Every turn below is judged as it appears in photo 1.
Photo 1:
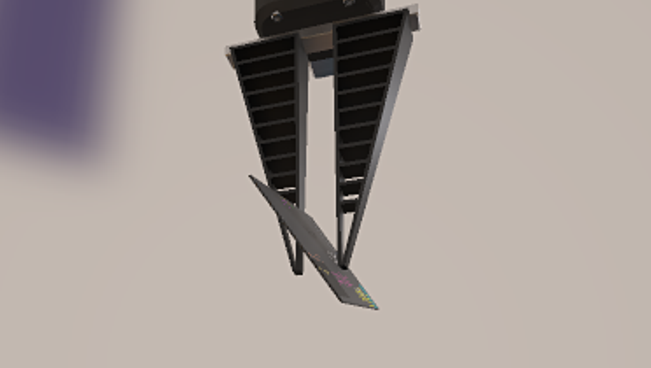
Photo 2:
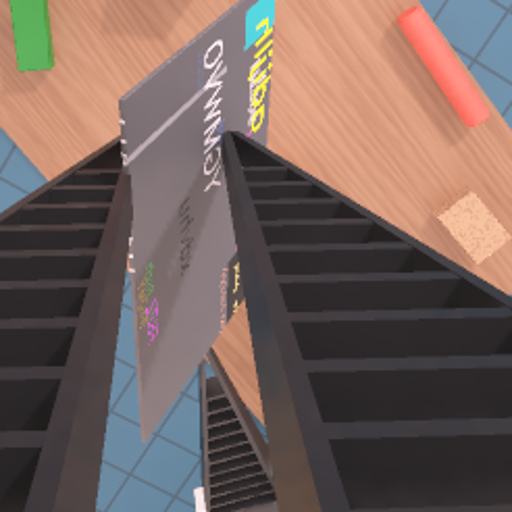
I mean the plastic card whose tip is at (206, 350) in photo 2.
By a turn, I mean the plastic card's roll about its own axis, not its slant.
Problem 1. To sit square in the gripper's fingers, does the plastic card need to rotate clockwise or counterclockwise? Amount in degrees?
clockwise, 31.7°
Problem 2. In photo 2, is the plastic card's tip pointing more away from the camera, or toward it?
away
